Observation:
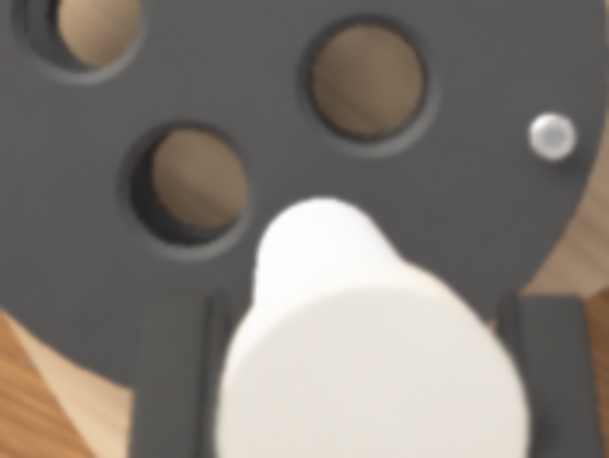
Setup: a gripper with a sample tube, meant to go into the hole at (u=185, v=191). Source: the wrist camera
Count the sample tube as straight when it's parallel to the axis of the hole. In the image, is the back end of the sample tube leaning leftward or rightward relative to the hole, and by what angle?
Rightward, 4°
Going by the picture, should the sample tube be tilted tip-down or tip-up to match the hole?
tip-up
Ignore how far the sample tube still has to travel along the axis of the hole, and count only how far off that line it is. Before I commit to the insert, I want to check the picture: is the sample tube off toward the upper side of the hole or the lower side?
It's off toward the lower side in the picture.
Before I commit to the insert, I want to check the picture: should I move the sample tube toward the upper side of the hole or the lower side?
Move it toward the upper side in the picture.
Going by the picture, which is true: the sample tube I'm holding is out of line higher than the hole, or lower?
lower
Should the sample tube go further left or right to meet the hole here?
left
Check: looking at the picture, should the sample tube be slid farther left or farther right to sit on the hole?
Farther left
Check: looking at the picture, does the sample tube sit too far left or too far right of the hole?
Too far right
